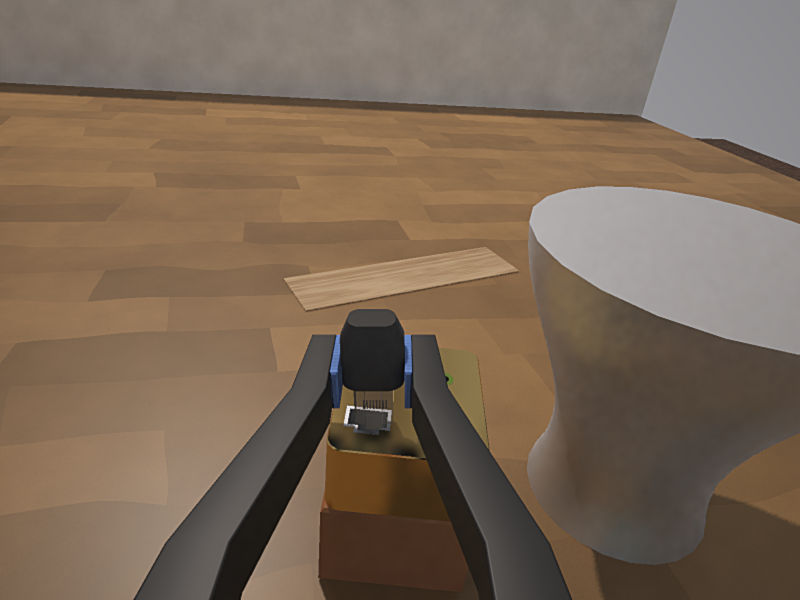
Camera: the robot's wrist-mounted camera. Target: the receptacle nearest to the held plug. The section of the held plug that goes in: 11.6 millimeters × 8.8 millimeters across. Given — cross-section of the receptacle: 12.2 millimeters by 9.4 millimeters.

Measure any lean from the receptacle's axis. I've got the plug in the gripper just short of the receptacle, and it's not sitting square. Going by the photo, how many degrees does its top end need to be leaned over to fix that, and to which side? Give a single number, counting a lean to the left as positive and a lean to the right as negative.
-5°

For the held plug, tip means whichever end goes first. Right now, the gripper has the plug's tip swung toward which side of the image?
Right

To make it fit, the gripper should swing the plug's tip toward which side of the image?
Left

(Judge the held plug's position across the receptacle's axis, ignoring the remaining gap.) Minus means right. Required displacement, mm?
2.1 mm

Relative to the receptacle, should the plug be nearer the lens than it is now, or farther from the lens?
Farther

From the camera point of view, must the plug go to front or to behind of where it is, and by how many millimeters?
To behind, 2.0 mm
